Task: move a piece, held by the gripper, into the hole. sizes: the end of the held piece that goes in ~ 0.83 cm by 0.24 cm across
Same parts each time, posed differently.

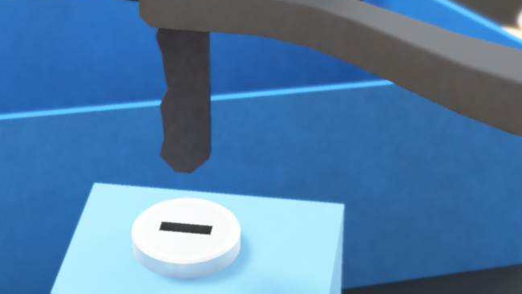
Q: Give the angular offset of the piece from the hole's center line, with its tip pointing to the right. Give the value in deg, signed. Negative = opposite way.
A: 0
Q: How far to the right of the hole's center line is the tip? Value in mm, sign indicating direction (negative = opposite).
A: 0.0
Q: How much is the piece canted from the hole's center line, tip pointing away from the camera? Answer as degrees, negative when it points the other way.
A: 0
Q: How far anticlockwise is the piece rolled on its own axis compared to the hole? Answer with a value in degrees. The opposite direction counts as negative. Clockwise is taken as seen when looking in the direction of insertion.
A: 0
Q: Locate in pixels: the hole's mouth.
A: [185, 228]
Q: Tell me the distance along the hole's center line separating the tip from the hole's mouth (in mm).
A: 11.7 mm

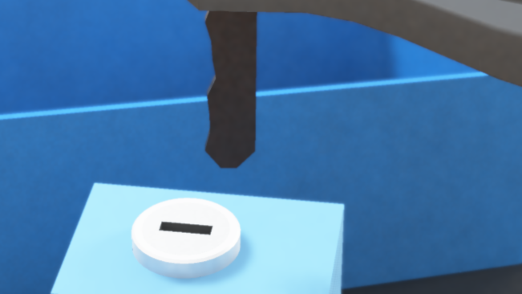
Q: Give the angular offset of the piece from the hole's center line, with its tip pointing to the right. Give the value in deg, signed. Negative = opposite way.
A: -1
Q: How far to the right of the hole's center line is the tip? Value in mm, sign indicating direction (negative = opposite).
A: 7.0
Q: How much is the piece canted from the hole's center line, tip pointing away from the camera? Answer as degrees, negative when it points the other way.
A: -8
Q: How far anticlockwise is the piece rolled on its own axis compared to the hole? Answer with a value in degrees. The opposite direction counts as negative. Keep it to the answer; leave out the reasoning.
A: 9
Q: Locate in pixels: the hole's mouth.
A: [185, 228]
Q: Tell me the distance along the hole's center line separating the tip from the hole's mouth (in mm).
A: 13.0 mm

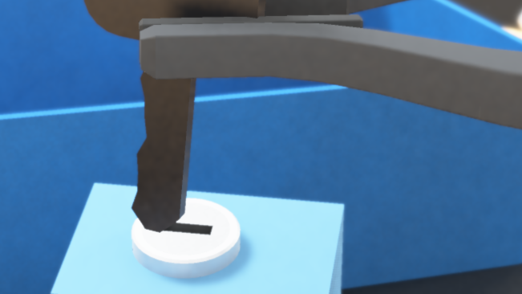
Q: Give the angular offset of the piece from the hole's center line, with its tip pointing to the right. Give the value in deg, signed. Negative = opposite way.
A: -6
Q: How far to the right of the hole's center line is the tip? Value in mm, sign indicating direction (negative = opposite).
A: -4.8
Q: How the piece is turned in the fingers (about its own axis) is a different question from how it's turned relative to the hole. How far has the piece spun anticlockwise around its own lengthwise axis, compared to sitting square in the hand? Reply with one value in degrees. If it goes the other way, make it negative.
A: -25
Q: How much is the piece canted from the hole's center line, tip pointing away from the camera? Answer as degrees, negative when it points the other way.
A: -8
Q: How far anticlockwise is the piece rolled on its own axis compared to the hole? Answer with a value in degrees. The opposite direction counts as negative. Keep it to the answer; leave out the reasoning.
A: -11
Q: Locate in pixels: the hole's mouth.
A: [185, 228]
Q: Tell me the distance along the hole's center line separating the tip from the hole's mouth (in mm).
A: 9.3 mm

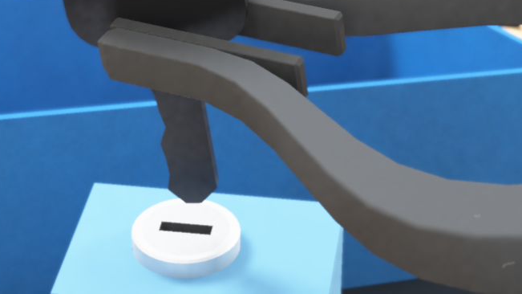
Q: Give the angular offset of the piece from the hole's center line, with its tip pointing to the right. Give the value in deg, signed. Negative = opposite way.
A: 8
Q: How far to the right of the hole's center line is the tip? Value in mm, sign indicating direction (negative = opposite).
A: 1.6
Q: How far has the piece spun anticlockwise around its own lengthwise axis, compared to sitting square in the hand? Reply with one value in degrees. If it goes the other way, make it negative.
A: 23
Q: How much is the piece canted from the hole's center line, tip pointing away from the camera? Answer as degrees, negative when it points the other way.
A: 4
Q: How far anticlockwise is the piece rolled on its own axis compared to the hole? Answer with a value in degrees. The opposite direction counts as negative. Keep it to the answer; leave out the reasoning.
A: 1
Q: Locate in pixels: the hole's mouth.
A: [185, 228]
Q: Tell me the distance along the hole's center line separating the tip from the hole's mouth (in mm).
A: 6.5 mm

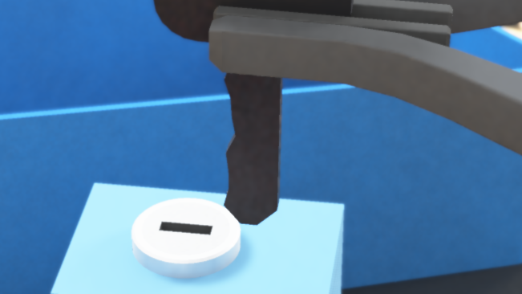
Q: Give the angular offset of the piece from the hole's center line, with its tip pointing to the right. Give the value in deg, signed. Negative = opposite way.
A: -1
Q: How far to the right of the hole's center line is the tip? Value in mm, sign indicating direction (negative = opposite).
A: 9.8
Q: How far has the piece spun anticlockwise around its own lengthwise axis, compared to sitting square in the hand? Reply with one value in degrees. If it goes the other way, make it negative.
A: 0
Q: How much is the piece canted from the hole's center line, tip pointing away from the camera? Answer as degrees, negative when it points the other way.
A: 0
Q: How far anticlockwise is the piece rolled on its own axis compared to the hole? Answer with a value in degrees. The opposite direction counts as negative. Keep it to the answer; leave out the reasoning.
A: 0
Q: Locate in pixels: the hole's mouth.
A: [185, 228]
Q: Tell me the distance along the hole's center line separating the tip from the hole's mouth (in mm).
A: 16.4 mm

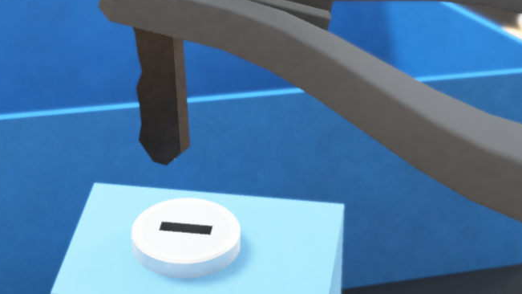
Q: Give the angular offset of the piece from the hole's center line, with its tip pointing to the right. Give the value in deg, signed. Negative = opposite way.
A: 2
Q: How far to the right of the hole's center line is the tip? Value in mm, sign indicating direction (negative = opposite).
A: -3.1
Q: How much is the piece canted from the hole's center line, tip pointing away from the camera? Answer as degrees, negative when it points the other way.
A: -3
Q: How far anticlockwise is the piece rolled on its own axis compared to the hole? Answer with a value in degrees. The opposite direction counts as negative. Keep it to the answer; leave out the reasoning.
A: -25
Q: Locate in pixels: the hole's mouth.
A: [185, 228]
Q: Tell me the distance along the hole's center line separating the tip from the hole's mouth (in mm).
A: 18.5 mm

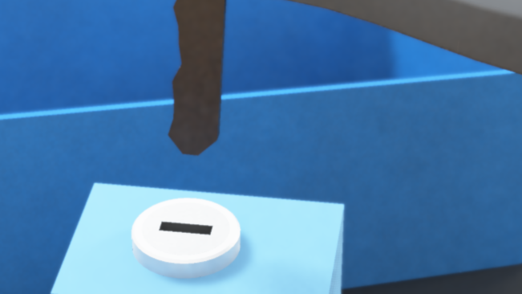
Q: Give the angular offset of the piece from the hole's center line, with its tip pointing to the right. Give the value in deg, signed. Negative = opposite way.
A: -4
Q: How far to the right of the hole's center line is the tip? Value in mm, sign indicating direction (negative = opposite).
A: 1.2
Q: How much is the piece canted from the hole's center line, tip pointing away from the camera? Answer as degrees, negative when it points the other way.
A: -9
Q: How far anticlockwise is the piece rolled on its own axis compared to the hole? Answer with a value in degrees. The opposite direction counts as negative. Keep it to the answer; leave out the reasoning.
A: 0
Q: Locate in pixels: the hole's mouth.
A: [185, 228]
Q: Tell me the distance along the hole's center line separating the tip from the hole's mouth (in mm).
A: 13.1 mm

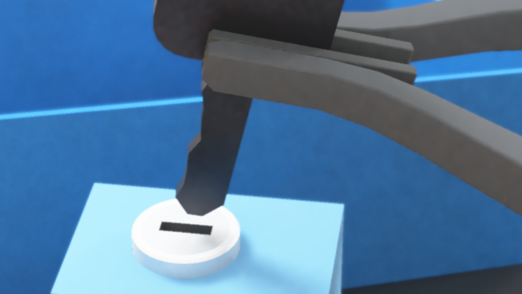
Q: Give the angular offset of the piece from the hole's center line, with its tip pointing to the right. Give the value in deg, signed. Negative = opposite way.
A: -12
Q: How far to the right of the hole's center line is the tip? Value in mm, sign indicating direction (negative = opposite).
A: 1.5
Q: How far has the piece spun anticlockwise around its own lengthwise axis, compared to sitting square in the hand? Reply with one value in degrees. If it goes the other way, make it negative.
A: 1
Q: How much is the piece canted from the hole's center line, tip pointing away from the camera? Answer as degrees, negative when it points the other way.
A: 5
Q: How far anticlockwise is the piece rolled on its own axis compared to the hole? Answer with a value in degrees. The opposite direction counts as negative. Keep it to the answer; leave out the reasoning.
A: 10
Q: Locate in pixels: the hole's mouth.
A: [185, 228]
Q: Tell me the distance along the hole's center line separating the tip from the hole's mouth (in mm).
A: 3.1 mm
